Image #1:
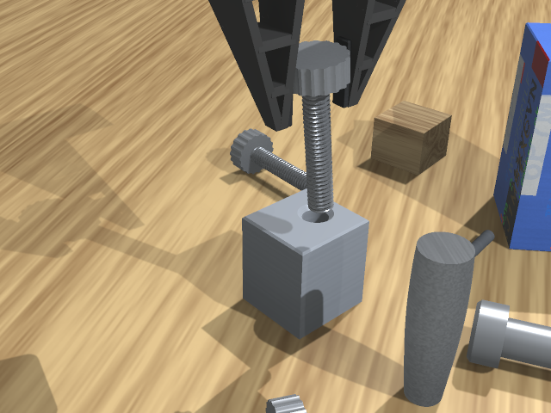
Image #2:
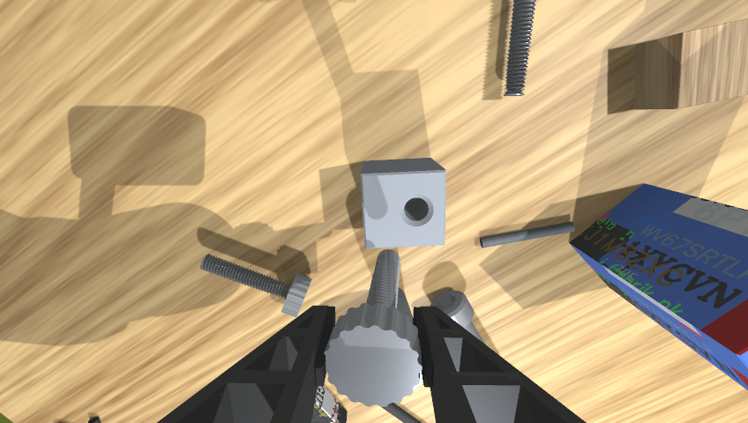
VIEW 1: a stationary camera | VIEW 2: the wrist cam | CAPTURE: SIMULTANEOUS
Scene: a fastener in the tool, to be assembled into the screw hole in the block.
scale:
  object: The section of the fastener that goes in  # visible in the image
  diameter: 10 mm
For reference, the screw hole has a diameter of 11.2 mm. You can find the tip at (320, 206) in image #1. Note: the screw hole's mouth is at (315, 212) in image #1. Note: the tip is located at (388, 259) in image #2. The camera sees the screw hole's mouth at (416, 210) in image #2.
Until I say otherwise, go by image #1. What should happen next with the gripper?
Tilt the fastener's tail end 4.5 deg right and 4.0 deg farther from the camera, pivoting on its tip. Shift the fastener 1.9 mm left and 21.2 mm farther from the camera. Then slide it straight in.
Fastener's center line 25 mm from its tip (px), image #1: (318, 149)
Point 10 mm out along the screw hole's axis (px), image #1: (316, 192)
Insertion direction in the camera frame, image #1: [-0.01, 0.86, 0.52]
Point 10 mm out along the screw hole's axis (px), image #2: (419, 217)
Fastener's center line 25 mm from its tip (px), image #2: (383, 289)
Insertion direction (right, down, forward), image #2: [0.01, -0.29, 0.96]
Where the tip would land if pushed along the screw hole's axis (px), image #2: (387, 244)
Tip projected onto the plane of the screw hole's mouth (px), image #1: (319, 241)

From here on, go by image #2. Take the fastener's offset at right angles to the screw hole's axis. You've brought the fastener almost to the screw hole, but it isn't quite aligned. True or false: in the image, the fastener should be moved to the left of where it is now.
False
